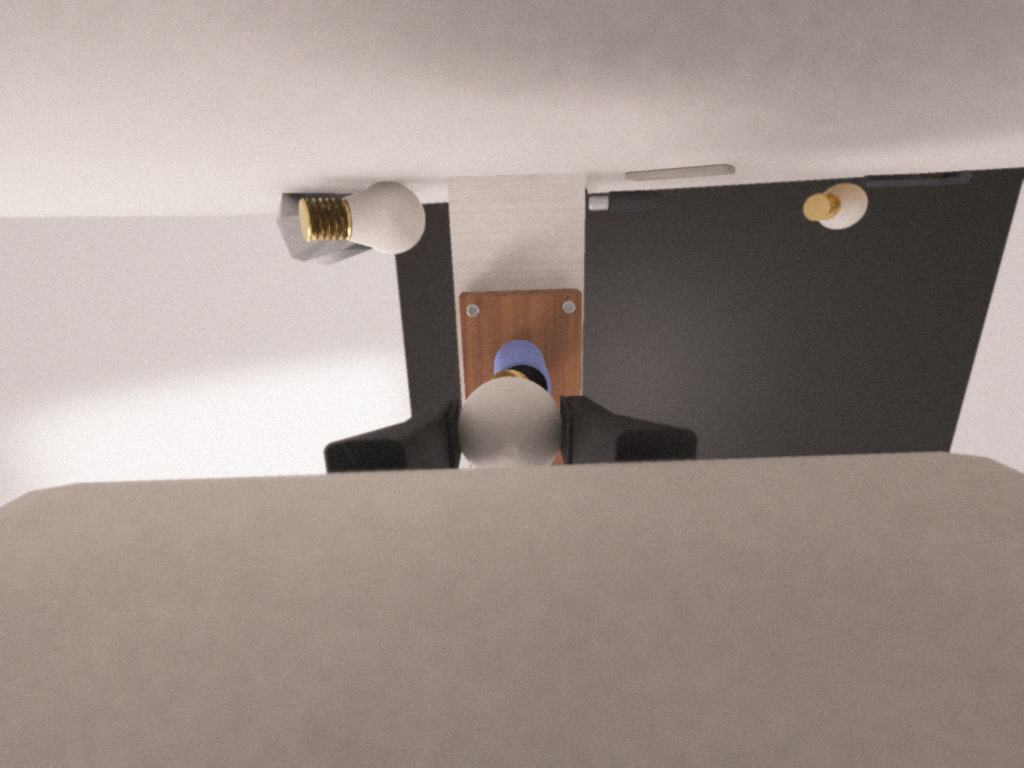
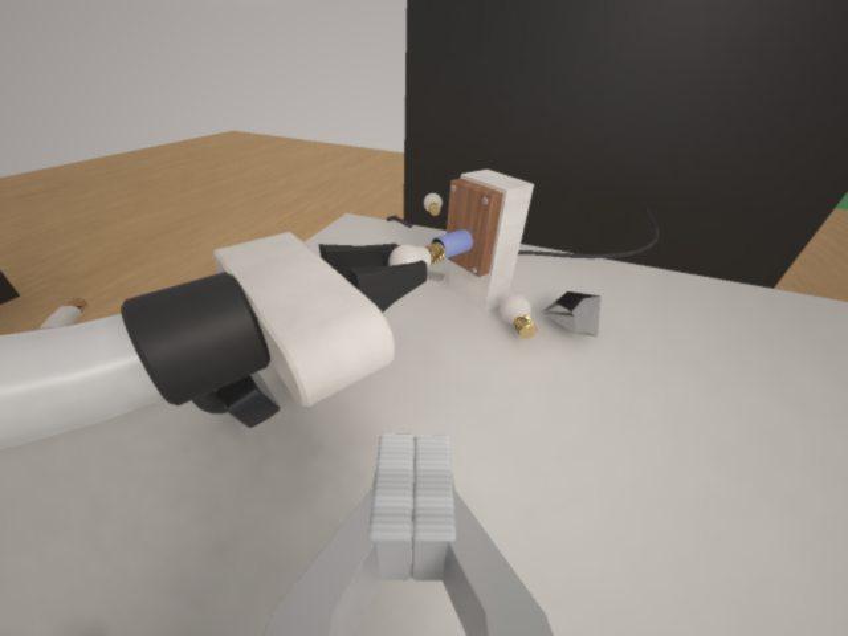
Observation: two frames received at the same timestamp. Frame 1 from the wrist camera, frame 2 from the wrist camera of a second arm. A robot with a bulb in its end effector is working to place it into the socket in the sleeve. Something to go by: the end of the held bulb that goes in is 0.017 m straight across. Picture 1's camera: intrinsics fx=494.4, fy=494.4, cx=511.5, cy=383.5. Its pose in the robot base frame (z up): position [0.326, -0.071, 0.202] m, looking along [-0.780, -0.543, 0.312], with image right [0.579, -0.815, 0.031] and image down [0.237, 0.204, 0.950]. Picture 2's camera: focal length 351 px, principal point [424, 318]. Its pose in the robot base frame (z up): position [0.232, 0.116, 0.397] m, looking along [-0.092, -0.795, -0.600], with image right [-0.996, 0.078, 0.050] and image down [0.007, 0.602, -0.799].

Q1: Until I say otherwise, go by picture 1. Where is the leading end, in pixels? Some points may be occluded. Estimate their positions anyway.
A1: [508, 391]

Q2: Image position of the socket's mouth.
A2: [522, 389]

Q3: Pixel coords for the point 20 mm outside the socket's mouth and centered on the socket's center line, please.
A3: [524, 409]

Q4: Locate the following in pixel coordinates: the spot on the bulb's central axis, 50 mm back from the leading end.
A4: [510, 450]

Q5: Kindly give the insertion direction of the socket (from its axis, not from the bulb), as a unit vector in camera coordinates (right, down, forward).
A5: [-0.02, -0.31, 0.95]

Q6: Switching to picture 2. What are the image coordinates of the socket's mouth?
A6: [438, 248]

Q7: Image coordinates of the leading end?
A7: [439, 251]

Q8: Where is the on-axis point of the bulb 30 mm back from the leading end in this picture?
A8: [412, 261]

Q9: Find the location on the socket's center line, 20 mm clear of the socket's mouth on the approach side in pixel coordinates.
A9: [420, 254]

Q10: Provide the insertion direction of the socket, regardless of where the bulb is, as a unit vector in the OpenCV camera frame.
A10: [0.78, -0.34, 0.52]

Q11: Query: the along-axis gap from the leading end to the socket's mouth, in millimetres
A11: 3 mm

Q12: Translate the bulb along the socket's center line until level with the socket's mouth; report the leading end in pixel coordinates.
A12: [441, 251]

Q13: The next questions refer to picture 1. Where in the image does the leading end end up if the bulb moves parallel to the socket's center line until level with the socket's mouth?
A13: [508, 389]

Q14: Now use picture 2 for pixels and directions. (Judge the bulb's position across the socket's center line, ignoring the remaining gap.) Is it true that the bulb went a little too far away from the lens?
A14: No

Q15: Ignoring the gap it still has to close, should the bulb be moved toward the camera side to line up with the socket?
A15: No

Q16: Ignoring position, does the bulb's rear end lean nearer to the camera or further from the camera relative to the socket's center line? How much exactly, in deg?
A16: further, 1°

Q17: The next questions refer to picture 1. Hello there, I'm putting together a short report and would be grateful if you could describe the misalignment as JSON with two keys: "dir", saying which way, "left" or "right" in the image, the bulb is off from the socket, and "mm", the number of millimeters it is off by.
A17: {"dir": "left", "mm": 5}

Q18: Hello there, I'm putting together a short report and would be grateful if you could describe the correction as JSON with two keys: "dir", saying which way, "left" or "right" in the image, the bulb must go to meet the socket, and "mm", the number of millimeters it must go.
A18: {"dir": "right", "mm": 5}
